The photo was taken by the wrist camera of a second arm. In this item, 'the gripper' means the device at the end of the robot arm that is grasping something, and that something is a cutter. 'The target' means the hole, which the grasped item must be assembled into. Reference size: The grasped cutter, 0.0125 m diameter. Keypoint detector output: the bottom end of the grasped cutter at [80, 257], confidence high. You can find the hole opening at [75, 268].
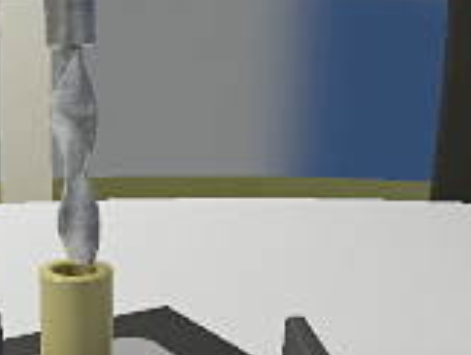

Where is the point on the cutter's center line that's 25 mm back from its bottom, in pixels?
[76, 174]
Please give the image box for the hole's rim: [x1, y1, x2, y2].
[52, 261, 97, 275]
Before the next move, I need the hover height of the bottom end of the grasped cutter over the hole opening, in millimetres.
3.4
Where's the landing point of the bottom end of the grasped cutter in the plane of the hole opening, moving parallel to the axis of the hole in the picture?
[80, 269]
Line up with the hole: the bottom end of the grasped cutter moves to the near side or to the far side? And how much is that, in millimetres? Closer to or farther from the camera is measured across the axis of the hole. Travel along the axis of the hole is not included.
Hard to tell from this view: somewhere between 8.0 mm to the near side and 3.0 mm to the far side. I'd look again from closer, or from another side.
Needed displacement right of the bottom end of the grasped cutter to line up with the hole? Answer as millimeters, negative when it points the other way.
-1.5
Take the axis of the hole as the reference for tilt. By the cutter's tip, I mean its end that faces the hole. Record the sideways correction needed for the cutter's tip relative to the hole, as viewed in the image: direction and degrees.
Left, 2°
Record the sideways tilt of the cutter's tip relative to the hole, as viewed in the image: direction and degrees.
Right, 2°
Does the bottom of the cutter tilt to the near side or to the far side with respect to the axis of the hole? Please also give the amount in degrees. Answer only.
8° to the far side
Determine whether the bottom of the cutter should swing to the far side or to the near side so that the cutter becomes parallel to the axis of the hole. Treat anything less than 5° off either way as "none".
near side
